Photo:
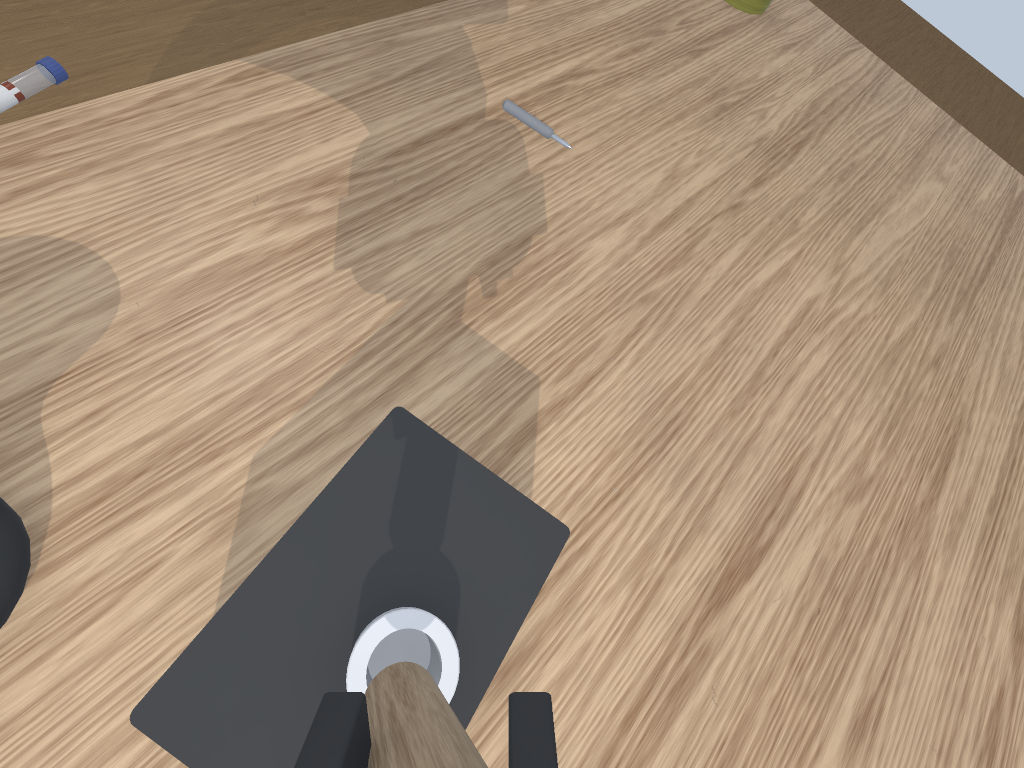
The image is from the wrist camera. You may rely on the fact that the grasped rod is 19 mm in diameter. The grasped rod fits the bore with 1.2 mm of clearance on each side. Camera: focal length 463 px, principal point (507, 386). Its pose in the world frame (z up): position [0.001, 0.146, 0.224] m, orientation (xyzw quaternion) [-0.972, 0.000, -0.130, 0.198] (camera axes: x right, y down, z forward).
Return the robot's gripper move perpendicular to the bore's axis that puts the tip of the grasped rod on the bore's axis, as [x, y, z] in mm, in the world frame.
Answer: [1.8, 5.1, 0.0]

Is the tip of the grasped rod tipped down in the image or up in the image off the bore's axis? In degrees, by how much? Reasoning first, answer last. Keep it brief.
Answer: Tip at (400, 704)
30 mm back along its center line: (417, 755)
If it were straight, that would be at (407, 738)
The difference has a component of 18.6 px down in the image
At about 6.28 px/mm, that's 18.6 / 6.28 = 3.0 mm
Its tail end leans asin(3.0 / 30) = 6° that way, so its tip points up in the image
Answer: 6 degrees up

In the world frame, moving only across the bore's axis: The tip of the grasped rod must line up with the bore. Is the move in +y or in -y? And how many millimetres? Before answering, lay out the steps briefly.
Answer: Move right ≈ 1.6 mm, along [1.00, -0.05, 0.00]
Move down in the image ≈ -5.2 mm, along [-0.05, -1.00, 0.00]
y: 1.6 × -0.05 + -5.2 × -1.0 = 5.1 mm
Answer: 5.1 mm +y

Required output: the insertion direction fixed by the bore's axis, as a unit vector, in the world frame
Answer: [0.00, 0.00, -1.00]

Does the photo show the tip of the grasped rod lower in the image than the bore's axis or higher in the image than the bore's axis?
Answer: Lower

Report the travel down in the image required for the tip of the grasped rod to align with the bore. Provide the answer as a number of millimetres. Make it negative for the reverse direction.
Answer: -5.2

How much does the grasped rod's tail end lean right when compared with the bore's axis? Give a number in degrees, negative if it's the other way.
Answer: +4

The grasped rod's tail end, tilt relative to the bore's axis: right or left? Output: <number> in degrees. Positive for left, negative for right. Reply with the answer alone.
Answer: -4

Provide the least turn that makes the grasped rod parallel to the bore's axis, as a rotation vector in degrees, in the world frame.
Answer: [-6, -4, 0]

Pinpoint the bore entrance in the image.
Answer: (404, 670)

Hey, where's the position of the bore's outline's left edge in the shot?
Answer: (366, 671)

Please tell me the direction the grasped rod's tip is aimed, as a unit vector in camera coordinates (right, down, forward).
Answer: [-0.32, 0.28, 0.90]

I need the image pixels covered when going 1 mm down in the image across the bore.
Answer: 4.0

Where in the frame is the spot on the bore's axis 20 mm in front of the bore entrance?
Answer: (409, 682)

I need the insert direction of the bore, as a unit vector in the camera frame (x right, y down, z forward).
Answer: [-0.25, 0.38, 0.89]

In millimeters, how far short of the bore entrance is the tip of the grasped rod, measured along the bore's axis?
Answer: Hard to tell when looking along the axis: roughly 6 to 23 mm. A look from the side would help.

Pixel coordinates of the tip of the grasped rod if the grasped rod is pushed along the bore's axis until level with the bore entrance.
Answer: (397, 691)

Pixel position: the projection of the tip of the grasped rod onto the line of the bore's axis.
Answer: (408, 679)
